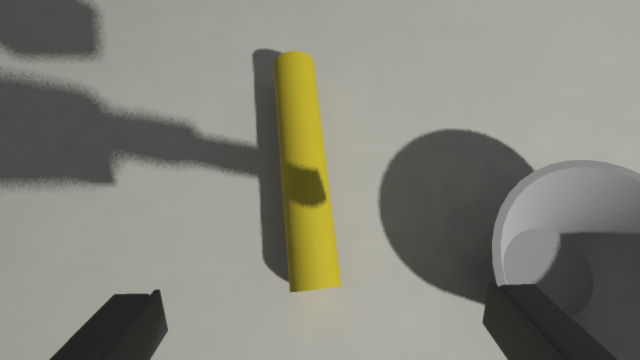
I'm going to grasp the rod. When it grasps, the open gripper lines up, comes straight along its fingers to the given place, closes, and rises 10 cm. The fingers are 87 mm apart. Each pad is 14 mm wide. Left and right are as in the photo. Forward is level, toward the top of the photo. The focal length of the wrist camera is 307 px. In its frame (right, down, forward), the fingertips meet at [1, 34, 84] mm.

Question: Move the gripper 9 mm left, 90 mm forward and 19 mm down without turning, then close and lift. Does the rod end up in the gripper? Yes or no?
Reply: No
